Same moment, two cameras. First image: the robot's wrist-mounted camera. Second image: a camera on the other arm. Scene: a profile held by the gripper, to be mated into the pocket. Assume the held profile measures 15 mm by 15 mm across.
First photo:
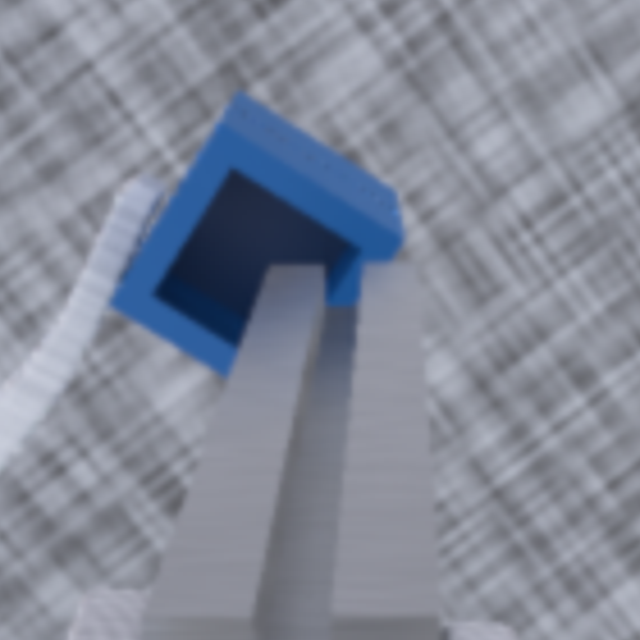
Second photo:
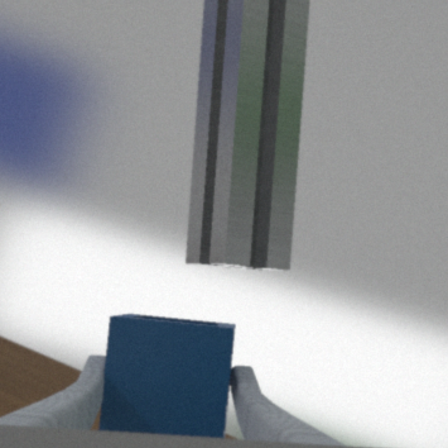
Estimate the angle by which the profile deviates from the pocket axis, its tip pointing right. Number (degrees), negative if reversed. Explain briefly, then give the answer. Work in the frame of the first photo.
Tip at (345,337)
50 mm back along its center line: (334,432)
If it were straight, that would be at (347,440)
The difference has a component of 13.1 px left
At about 12.07 px/mm, that's 13.1 / 12.07 = 1.1 mm
Its rear end leans asin(1.1 / 50) = 1° that way, so its tip points right
Answer: 1
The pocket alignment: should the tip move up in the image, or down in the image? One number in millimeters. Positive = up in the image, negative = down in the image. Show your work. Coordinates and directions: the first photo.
Tip at (345,337), pocket at (256,272)
Gap along the axis ≈ 11.5 mm
Pushed straight in, it lands at (345,318)
Its miss has a component of 46.9 px down in the image
Scale that way ≈ 9.35 px/mm
Offset = 46.9 / 9.35 = 5.0 mm
Answer: 5.0
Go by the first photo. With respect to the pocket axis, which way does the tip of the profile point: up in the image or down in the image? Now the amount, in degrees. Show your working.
Tip at (345,337)
50 mm back along its center line: (334,432)
If it were straight, that would be at (347,440)
The difference has a component of 8.1 px up in the image
At about 11.79 px/mm, that's 8.1 / 11.79 = 0.7 mm
Its rear end leans asin(0.7 / 50) = 1° that way, so its tip points down in the image
Answer: down, 1 degree
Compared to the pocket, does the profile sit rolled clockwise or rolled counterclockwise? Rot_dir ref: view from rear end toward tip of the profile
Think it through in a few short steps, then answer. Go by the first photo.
Across its tip, its midline runs from (271,338) to (419,336)
Matched to the pocket, that would run from (283,297) to (407,376)
So it's rolled about 34° counterclockwise
Answer: counterclockwise
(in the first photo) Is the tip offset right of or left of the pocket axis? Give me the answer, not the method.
right
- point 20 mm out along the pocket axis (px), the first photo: (250,302)
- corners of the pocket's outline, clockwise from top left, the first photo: (232,166), (362,249), (280,376), (150,295)
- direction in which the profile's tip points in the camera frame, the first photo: [-0.02, -0.21, 0.98]
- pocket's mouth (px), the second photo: (177,320)
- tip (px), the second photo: (236,267)
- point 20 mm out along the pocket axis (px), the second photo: (187,218)
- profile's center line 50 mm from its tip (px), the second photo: (255,12)
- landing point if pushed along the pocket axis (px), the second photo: (231,325)
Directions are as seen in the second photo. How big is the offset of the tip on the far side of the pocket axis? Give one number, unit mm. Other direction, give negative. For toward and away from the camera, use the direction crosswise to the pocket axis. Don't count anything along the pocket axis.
0.3
